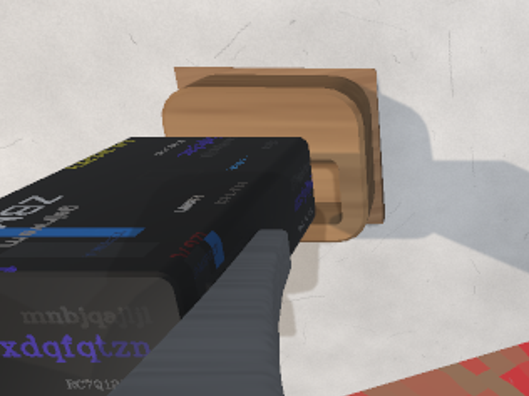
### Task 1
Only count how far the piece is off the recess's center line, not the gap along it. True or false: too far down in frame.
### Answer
False
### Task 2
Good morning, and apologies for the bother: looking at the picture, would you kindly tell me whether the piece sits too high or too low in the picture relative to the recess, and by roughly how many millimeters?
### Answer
Too high, by 20.5 mm
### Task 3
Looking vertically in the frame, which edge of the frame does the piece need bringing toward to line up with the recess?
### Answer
The bottom edge
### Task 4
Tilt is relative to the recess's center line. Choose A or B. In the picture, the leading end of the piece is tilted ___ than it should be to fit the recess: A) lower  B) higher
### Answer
A
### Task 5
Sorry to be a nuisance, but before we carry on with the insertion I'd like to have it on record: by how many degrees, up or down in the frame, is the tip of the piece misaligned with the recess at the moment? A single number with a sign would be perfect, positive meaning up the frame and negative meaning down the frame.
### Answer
-2°
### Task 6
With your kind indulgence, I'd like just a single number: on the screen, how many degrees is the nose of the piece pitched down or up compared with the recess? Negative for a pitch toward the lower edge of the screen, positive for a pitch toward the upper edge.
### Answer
-2°
